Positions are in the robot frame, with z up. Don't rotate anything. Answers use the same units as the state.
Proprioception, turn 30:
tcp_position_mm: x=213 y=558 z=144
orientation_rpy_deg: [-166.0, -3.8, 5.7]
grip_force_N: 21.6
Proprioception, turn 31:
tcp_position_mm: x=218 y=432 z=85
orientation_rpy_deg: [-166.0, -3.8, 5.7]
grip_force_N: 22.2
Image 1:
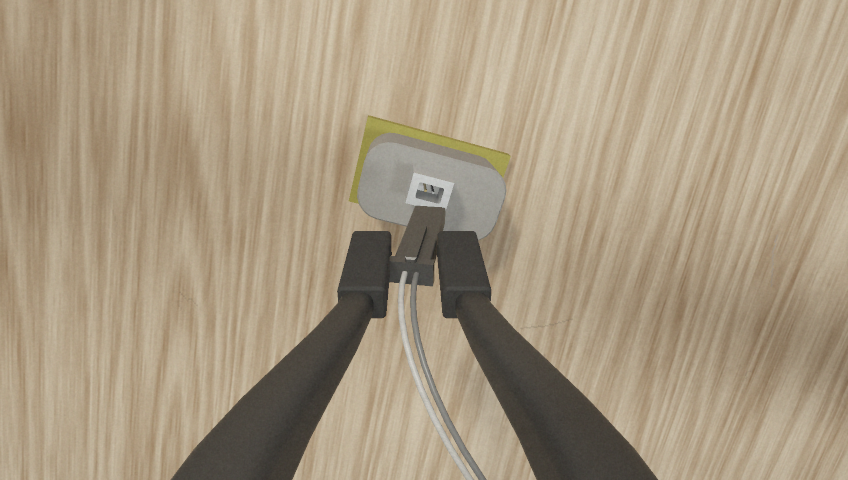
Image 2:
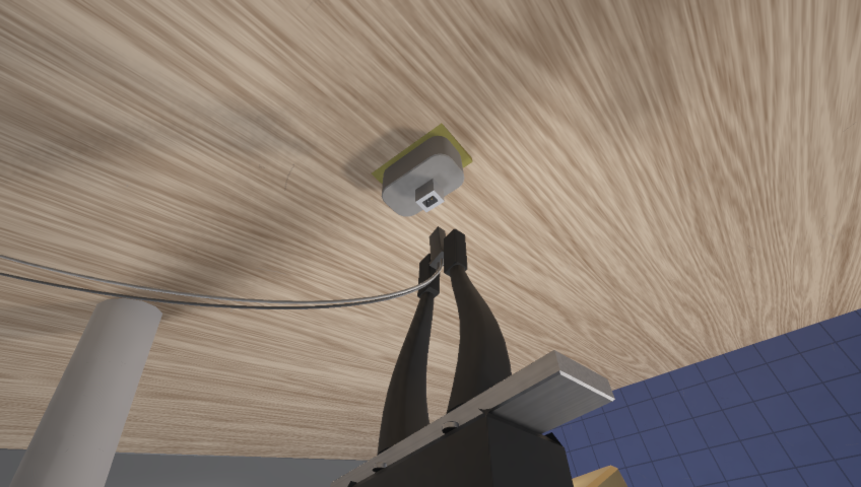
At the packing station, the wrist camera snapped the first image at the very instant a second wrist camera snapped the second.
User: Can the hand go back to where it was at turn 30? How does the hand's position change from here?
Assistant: x=-5 y=126 z=59
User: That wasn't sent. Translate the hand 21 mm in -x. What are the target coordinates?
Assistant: x=197 y=432 z=85
